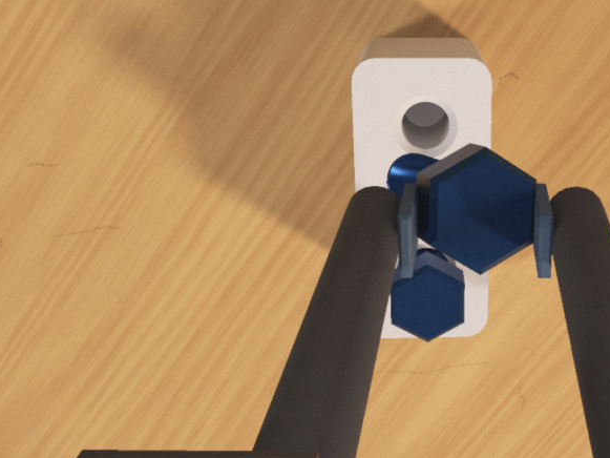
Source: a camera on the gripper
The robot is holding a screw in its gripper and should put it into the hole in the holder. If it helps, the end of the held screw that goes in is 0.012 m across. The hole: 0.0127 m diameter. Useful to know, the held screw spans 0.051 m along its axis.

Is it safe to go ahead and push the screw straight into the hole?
Not yet. Swing the screw's back end 14° left and 9° toward the bottom of the picture, pivoting on its tip. Shift the screw 3.4 mm right and 3.3 mm toward the top of the picture. Then push it straight in.
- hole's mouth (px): [425, 127]
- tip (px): [412, 178]
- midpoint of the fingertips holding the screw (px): [475, 211]
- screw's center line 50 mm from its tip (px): [482, 211]
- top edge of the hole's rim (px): [425, 103]
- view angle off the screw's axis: 15°
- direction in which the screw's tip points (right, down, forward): [-0.29, -0.16, 0.94]
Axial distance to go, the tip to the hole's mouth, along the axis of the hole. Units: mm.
Unclear from nearly end-on: probably 25 to 49 mm. A side view would settle it.
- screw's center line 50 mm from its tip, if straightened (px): [410, 262]
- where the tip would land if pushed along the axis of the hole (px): [412, 139]
